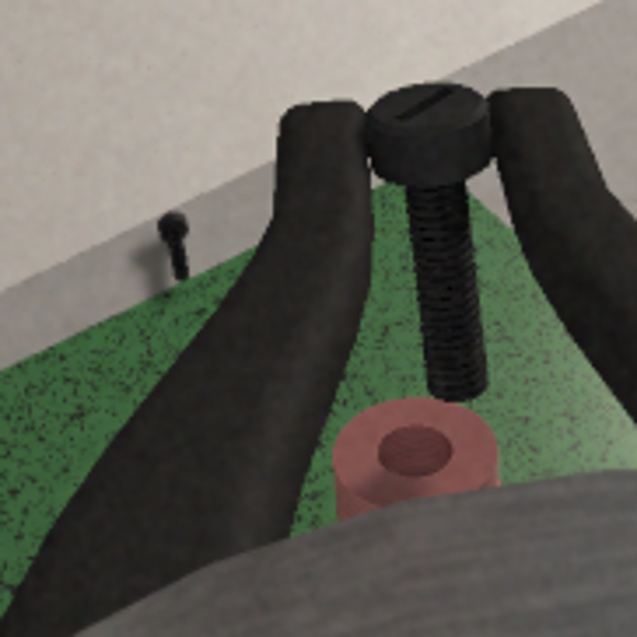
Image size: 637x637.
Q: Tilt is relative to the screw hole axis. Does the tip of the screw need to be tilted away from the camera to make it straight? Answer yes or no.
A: yes
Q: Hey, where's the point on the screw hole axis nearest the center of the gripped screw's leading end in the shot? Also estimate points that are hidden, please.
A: (412, 407)
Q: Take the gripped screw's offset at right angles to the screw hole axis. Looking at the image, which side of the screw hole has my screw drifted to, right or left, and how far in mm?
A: Right, 4 mm
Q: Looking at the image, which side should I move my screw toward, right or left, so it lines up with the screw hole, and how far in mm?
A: Left, 4 mm
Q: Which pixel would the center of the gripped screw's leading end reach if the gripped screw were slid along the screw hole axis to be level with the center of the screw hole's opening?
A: (460, 428)
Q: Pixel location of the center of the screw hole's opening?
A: (415, 450)
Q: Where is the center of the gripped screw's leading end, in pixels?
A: (458, 385)
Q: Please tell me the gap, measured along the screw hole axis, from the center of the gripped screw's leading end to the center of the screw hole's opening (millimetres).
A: 4 mm
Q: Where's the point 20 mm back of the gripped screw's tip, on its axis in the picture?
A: (430, 141)
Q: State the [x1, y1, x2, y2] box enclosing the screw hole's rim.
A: [377, 425, 452, 477]
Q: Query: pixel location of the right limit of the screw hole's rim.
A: (452, 449)
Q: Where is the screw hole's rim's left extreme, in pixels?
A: (377, 452)
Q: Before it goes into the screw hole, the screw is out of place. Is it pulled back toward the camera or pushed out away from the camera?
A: Pushed out
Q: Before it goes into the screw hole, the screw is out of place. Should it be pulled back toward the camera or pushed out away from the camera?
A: Pulled back
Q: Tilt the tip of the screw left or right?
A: Left
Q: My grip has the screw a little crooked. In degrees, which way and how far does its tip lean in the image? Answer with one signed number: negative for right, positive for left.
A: -3°
